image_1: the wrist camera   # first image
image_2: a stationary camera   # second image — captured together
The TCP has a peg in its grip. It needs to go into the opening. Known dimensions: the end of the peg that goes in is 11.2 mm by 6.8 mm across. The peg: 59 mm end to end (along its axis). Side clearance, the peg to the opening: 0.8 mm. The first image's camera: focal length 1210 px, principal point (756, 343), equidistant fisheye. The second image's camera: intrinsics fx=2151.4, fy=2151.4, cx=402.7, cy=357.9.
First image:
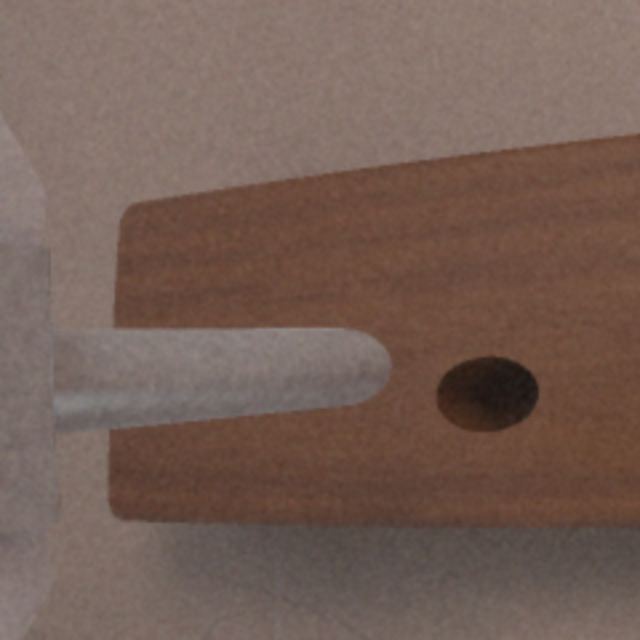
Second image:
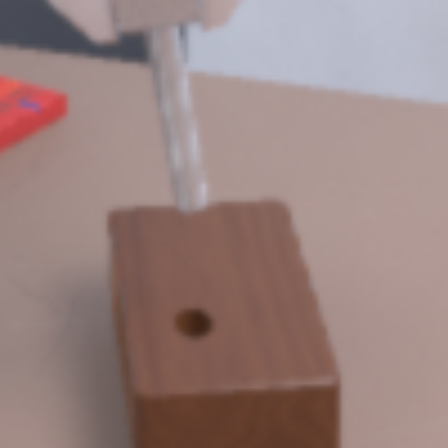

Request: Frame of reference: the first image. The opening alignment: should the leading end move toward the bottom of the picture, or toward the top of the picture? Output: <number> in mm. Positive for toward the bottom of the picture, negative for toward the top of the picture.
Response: 0
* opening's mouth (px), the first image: (486, 394)
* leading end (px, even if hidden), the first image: (341, 367)
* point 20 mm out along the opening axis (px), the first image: (392, 376)
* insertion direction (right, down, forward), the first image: [0.24, 0.12, 0.96]
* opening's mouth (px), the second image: (193, 323)
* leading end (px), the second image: (191, 202)
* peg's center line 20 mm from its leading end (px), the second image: (175, 113)
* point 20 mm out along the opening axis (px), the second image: (192, 239)
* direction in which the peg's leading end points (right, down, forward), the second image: [0.11, 0.86, 0.50]
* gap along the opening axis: 28 mm
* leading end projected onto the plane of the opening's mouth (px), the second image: (193, 322)
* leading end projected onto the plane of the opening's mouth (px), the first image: (483, 394)
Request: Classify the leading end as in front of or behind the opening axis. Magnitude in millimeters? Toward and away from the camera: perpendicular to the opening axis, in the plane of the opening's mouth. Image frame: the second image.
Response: 0 mm
